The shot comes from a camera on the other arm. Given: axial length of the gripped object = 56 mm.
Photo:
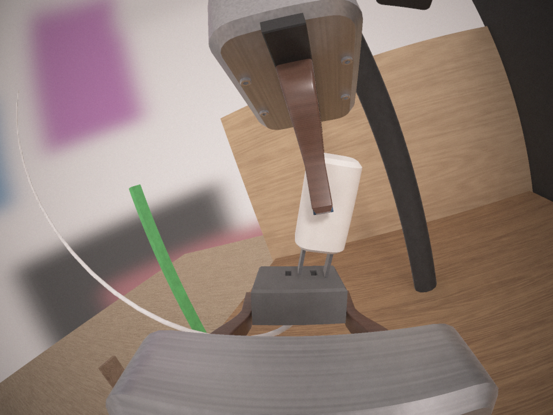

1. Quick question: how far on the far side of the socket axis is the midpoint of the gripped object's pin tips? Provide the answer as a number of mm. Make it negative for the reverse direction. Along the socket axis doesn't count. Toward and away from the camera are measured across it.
-5.5
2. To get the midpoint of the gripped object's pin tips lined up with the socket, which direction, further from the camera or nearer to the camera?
Further
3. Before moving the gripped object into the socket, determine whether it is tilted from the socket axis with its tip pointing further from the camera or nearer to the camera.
Further
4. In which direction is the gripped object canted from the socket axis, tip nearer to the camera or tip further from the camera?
Further
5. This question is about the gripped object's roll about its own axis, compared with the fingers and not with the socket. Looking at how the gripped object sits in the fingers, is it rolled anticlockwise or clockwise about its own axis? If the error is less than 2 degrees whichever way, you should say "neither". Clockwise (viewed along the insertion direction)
Anticlockwise
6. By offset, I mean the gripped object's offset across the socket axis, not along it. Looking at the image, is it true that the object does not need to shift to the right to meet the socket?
Yes
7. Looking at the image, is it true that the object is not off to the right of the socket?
No
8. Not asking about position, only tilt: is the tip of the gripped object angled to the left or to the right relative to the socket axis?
Left
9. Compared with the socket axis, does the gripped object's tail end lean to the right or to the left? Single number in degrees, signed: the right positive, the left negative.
10
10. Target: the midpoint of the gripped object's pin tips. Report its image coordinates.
(312, 273)
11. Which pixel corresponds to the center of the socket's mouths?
(301, 273)
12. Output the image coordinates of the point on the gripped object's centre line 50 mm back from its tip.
(332, 170)
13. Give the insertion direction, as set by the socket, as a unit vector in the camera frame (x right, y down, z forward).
[0.02, 1.00, 0.08]
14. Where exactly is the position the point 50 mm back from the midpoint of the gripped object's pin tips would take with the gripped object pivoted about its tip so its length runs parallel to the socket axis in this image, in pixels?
(311, 166)
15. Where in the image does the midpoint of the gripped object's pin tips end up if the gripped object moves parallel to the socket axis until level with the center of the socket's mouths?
(312, 276)
